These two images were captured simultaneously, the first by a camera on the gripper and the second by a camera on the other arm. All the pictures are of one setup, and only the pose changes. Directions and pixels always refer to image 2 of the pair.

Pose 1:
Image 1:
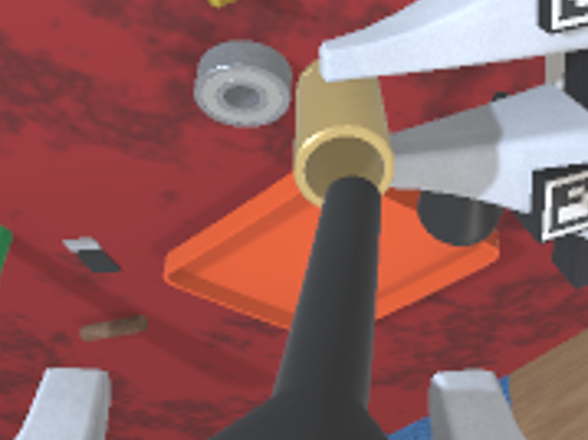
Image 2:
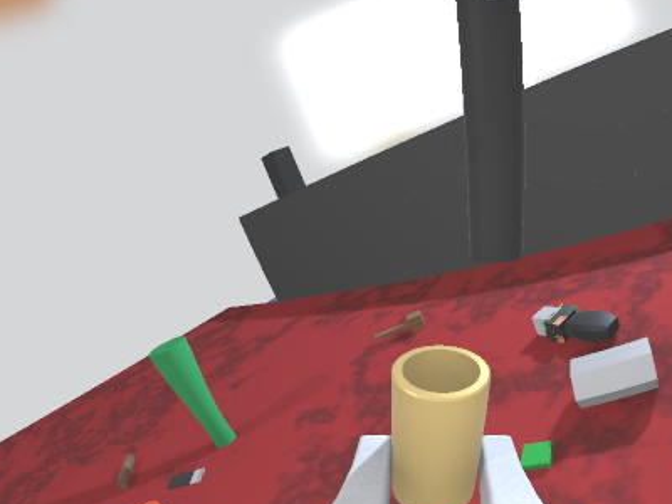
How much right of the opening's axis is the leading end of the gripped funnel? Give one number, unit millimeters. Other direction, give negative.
8
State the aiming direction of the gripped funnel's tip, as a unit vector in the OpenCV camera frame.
[0.02, 1.00, 0.02]

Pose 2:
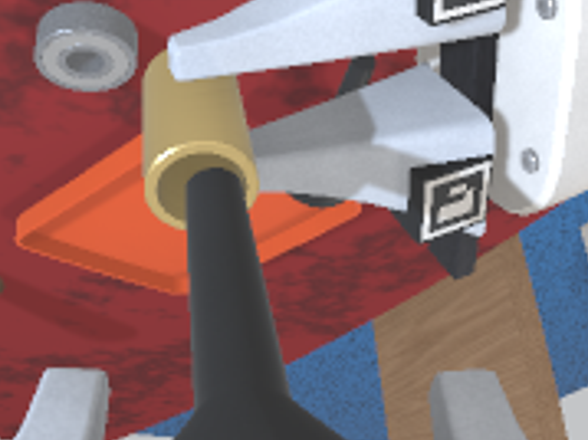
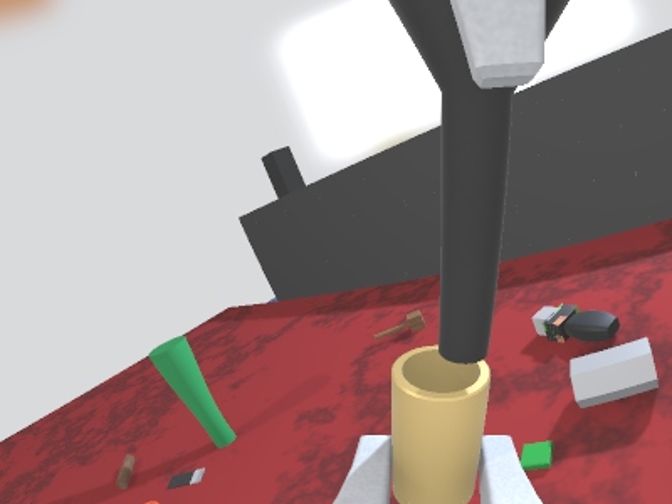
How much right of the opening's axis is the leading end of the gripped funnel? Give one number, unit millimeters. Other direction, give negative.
4
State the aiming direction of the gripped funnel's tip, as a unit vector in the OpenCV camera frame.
[-0.02, 0.99, 0.15]

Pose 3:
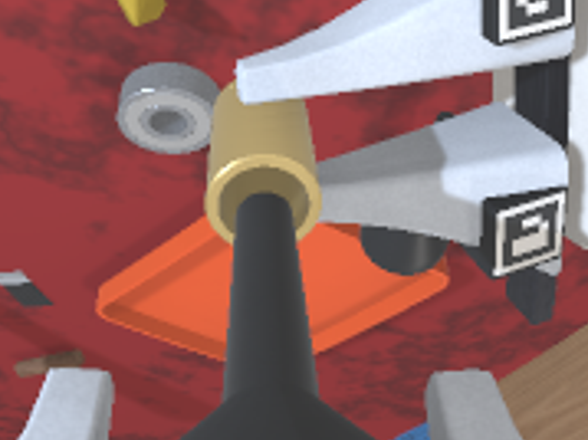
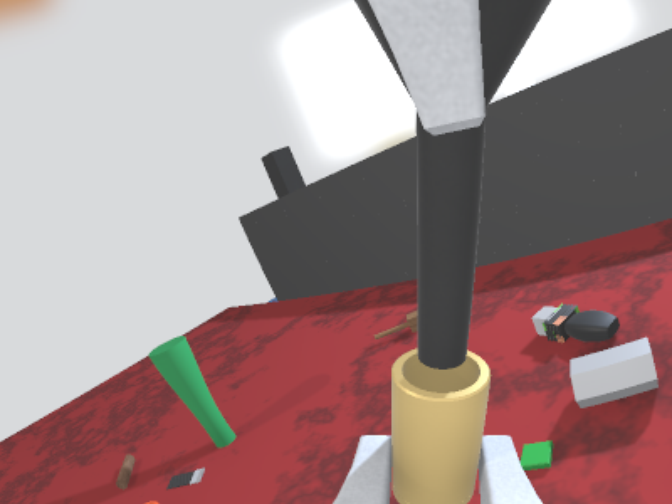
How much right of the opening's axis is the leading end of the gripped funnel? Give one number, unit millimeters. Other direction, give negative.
0
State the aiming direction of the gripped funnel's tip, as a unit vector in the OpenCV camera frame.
[-0.01, 0.99, 0.15]

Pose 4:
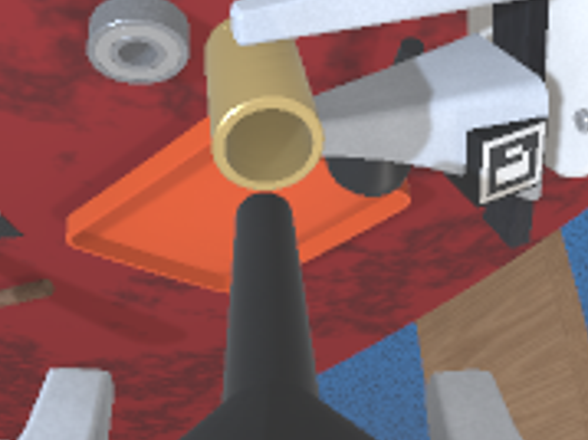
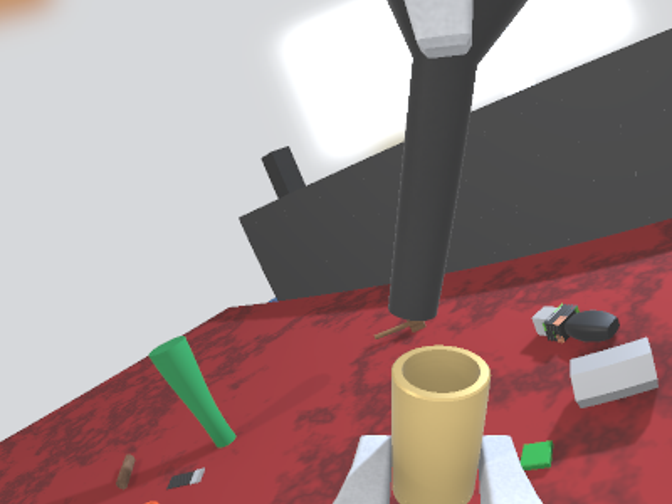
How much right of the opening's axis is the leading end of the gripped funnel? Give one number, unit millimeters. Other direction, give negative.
-6
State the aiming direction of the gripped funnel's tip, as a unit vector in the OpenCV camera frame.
[-0.12, 0.99, 0.09]
